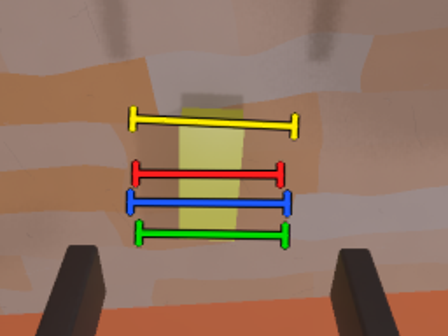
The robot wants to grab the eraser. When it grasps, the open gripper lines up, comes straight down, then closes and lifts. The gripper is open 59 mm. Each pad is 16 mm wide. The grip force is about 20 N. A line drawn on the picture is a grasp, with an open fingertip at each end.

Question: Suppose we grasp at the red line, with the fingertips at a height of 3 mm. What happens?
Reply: It's held firmly, and lifts cleanly.
